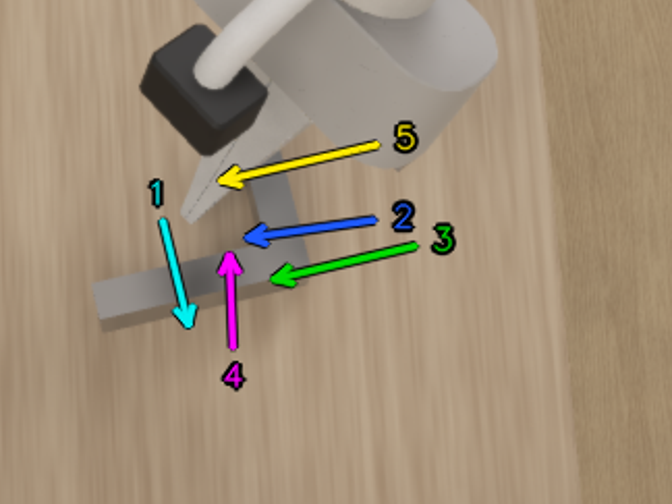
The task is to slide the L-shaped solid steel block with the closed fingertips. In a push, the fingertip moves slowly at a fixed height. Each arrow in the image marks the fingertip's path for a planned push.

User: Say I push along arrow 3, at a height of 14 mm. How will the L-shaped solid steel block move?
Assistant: It slides, and turns clockwise by about 15° (seen from above).
